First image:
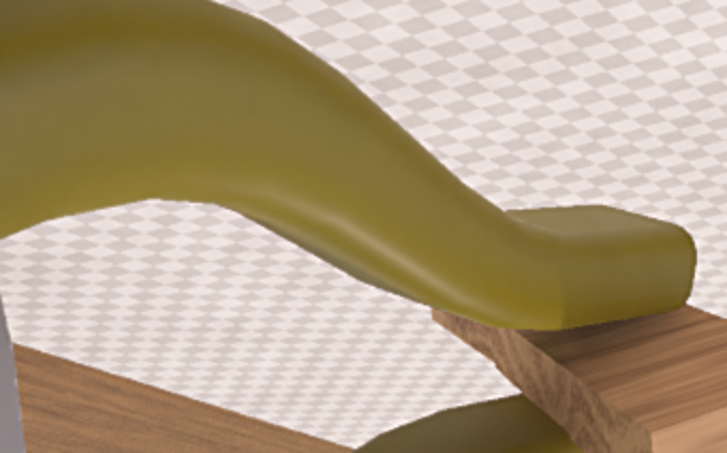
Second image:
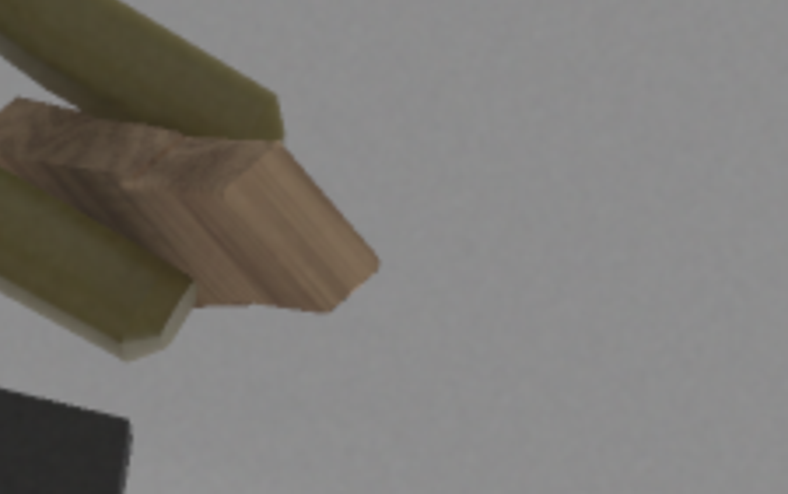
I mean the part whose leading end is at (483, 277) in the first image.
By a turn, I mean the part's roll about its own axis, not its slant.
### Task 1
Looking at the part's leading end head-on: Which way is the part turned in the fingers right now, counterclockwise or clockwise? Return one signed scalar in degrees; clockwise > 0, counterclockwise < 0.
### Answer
16
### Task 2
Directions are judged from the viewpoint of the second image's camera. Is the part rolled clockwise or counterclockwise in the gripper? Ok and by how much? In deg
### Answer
16 deg clockwise
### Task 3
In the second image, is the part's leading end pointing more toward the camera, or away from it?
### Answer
toward
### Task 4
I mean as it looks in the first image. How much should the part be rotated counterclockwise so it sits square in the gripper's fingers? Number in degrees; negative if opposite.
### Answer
-16
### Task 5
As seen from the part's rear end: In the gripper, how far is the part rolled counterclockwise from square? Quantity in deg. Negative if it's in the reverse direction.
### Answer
16
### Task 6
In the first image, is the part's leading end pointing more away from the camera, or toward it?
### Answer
away
